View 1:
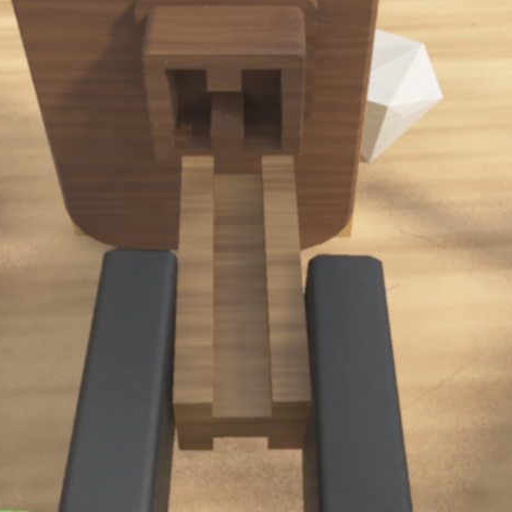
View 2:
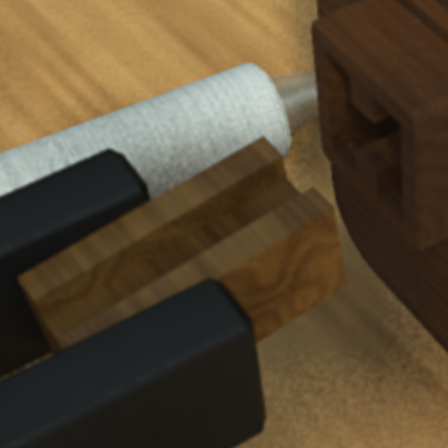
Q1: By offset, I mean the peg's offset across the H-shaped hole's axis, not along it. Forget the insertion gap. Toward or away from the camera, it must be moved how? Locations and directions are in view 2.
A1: Toward the camera
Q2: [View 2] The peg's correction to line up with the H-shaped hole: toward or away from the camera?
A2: Toward
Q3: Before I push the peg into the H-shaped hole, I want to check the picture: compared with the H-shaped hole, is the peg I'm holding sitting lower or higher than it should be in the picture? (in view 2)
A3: lower
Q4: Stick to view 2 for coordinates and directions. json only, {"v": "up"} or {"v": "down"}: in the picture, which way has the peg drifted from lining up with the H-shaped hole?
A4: {"v": "down"}
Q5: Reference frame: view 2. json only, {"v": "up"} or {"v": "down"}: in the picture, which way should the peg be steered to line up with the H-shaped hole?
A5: {"v": "up"}
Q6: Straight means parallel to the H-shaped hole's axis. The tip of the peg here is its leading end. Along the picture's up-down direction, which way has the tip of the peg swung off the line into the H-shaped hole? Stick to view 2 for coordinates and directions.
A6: Upward
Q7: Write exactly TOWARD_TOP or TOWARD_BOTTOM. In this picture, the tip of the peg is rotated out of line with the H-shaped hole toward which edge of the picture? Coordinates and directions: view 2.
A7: TOWARD_TOP
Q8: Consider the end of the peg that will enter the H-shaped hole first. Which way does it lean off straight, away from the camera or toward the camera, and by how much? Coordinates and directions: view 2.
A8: Toward the camera, 2°
